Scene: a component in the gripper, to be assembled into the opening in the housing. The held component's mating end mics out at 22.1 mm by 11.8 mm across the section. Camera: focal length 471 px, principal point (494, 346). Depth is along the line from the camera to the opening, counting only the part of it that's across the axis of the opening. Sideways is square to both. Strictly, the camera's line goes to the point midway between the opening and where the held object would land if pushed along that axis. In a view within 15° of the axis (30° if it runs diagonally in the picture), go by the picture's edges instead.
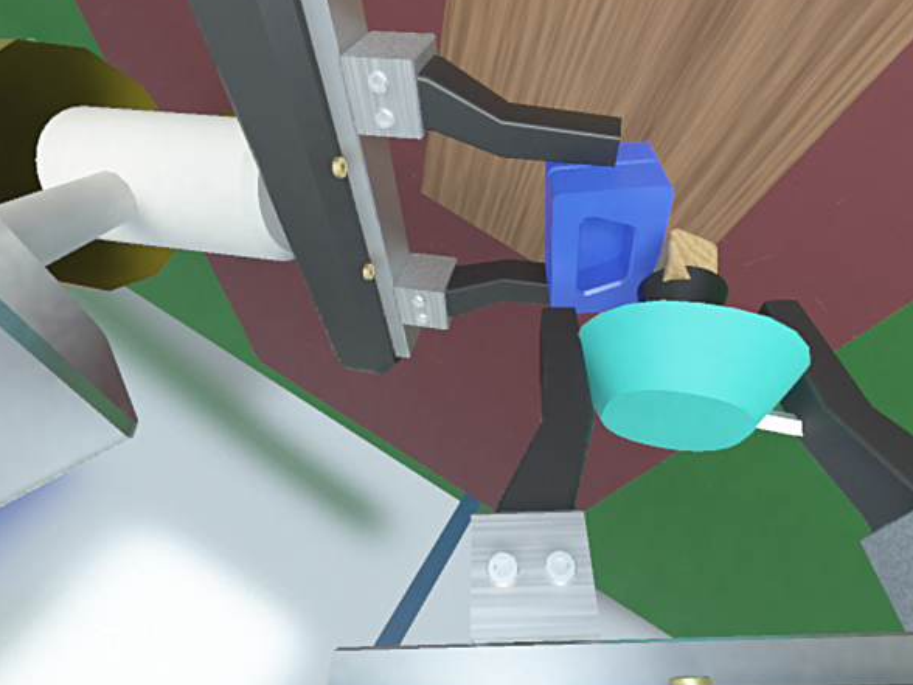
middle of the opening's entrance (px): (606, 257)
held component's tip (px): (683, 260)
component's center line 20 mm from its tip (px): (678, 329)
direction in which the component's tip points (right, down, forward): [0.23, -0.86, 0.46]
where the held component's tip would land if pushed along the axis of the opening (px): (677, 248)
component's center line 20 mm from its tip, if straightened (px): (708, 317)
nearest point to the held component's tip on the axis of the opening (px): (609, 270)
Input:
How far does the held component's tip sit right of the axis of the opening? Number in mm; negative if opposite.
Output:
17
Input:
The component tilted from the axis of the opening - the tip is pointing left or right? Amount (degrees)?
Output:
18.9° right
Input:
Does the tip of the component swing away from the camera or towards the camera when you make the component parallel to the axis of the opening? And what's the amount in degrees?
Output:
6.2° away
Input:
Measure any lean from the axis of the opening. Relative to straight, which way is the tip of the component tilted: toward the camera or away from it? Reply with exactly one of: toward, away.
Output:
toward
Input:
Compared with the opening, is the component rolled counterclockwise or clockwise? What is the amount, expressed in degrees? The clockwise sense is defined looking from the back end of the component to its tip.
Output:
3.3° clockwise
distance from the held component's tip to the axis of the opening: 18 mm
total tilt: 19.8°
